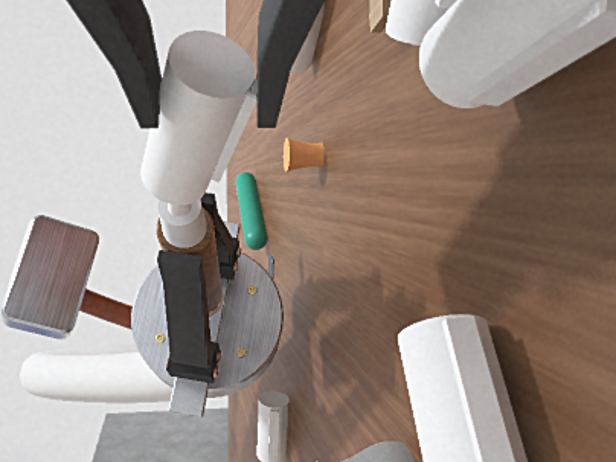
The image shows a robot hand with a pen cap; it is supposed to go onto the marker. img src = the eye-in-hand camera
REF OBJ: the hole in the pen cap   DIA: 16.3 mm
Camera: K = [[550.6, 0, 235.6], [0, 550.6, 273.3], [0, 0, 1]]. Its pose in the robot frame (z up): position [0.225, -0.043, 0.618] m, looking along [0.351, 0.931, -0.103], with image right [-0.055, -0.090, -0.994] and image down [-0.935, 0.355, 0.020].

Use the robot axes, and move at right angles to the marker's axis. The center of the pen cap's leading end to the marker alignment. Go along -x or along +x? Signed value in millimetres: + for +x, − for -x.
2.8

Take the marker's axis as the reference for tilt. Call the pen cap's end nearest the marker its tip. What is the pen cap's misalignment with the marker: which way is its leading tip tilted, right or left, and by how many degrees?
Left, 18 degrees

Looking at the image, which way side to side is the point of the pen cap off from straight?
Left

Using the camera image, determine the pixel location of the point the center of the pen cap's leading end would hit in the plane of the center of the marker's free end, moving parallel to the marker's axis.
[180, 197]

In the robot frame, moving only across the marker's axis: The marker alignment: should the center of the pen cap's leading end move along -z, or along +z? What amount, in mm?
+z, 1.3 mm

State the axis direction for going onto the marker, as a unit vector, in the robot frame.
[0.00, 0.99, -0.11]

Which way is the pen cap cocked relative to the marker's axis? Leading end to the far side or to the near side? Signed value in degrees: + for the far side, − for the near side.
-1

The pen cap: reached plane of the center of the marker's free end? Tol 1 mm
no

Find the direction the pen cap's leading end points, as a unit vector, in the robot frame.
[-0.08, 0.98, 0.20]

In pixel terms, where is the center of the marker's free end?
[175, 189]

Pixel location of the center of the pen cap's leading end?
[175, 176]

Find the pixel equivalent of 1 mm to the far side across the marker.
2.9

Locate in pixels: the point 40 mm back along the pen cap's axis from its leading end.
[210, 69]

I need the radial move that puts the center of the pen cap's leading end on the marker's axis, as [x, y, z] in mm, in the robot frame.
[2.8, 0.1, 1.3]

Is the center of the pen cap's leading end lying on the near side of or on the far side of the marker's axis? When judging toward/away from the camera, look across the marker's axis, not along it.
near side

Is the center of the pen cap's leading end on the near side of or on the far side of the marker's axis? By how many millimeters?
near side, 3.0 mm

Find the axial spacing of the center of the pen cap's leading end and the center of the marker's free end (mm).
12.1 mm

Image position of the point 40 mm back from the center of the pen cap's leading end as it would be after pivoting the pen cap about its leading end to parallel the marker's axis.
[152, 77]

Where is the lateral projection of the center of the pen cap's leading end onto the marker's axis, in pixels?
[170, 168]
